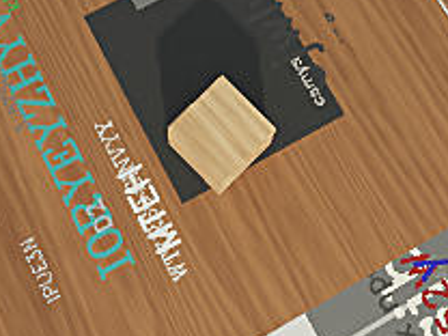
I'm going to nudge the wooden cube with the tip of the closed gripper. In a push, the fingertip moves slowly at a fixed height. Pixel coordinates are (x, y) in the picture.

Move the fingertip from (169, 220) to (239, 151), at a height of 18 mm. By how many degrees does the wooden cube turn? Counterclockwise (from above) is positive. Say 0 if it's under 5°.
24
